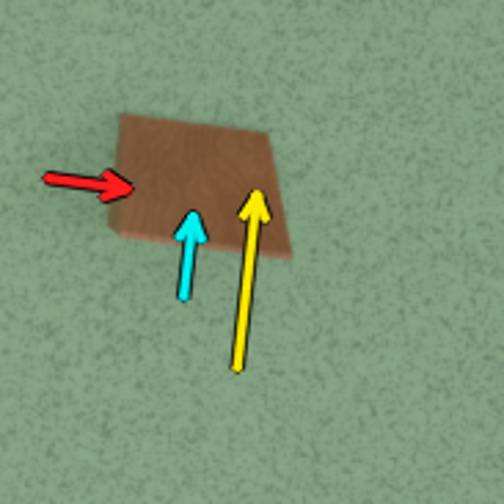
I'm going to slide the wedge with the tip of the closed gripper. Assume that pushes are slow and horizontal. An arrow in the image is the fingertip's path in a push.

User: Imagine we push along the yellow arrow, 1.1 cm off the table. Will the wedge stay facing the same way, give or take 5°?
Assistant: No.
